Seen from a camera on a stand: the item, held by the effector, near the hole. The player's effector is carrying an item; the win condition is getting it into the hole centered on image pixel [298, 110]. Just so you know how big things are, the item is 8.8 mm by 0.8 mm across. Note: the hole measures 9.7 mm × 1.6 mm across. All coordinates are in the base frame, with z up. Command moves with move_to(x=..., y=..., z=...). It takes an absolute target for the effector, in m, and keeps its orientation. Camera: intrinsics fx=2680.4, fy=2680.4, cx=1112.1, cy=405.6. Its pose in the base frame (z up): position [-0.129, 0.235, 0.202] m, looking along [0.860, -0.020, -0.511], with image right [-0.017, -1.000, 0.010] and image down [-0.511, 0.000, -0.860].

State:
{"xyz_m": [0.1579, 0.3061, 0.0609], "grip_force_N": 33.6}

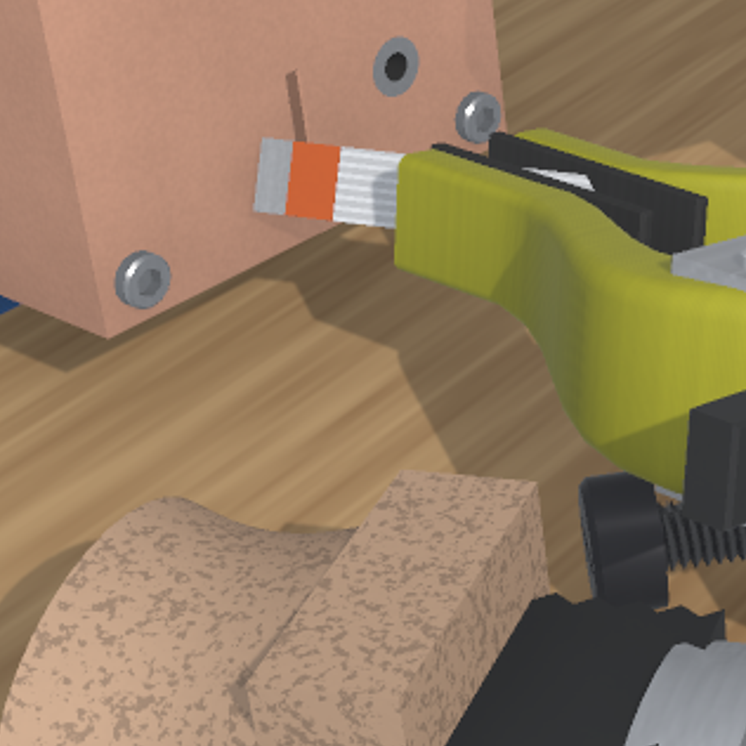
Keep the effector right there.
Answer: move_to(x=0.1579, y=0.3061, z=0.0609)
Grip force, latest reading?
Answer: 33.6 N
